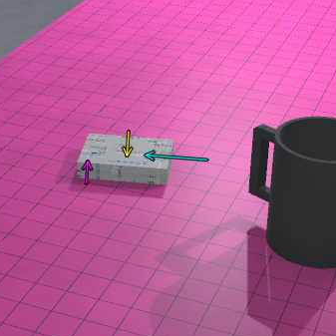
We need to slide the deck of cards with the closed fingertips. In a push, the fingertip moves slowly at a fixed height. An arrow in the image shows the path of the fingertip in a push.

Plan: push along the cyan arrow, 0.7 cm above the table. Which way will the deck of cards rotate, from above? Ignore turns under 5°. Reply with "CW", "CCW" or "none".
CCW
